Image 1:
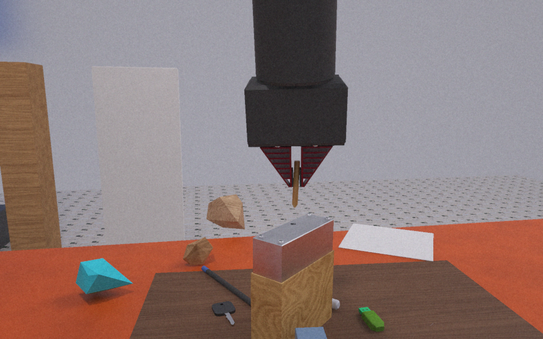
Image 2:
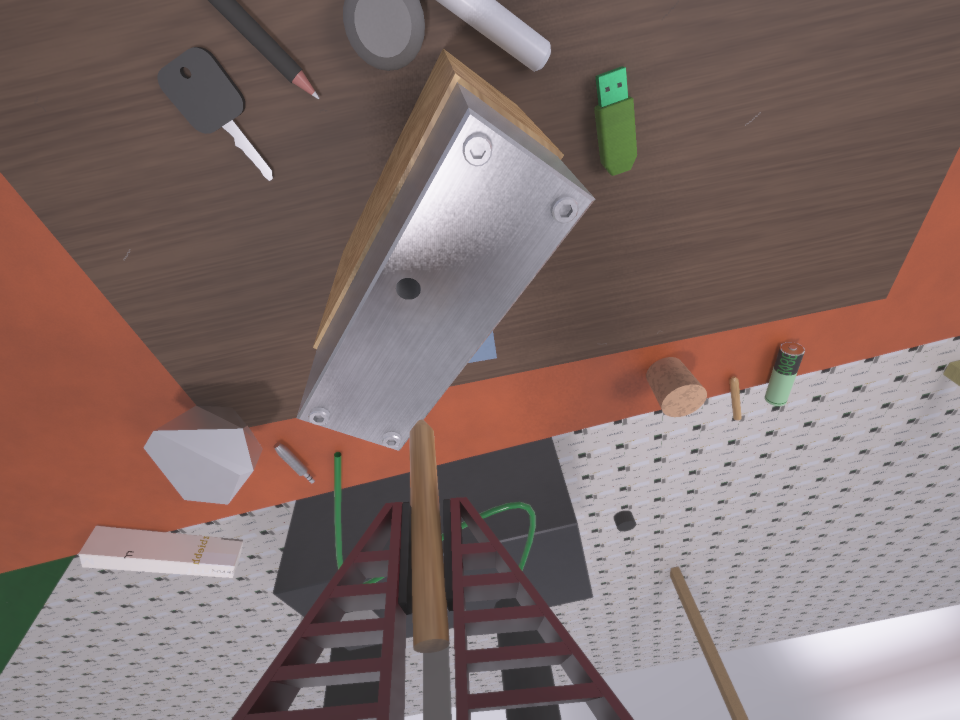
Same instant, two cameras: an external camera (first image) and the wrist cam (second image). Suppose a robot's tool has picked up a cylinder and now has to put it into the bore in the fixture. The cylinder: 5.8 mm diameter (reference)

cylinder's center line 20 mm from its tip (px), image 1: (295, 188)
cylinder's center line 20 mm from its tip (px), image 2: (424, 493)

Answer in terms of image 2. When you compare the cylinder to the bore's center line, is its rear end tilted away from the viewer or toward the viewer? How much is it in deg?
0°
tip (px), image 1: (294, 207)

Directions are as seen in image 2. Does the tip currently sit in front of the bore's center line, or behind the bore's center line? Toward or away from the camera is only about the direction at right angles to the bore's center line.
behind

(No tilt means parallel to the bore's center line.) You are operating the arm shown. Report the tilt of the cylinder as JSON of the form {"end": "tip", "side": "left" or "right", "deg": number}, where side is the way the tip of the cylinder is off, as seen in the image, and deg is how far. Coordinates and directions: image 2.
{"end": "tip", "side": "left", "deg": 2}

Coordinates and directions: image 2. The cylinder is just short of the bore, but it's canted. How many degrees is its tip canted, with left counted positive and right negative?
+2°
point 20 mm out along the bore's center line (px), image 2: (406, 334)
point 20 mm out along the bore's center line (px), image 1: (293, 206)
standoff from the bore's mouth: 25.3 mm
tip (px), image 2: (421, 422)
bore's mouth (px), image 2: (408, 288)
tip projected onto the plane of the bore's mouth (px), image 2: (421, 357)
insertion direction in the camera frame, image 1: [-0.01, 0.98, 0.20]
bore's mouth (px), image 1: (293, 223)
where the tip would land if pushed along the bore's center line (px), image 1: (294, 231)
